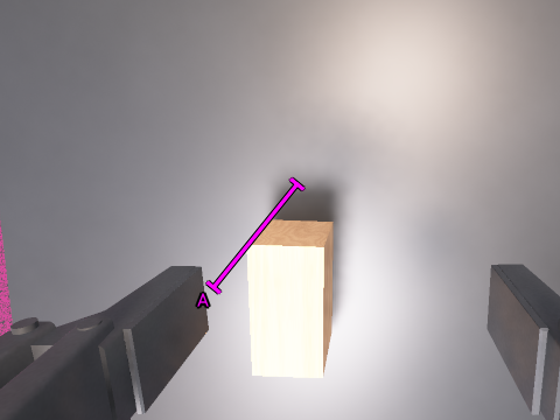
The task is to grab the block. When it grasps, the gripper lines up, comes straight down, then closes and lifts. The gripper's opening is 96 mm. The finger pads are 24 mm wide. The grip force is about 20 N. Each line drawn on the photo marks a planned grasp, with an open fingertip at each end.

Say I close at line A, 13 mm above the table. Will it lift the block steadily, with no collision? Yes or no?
No
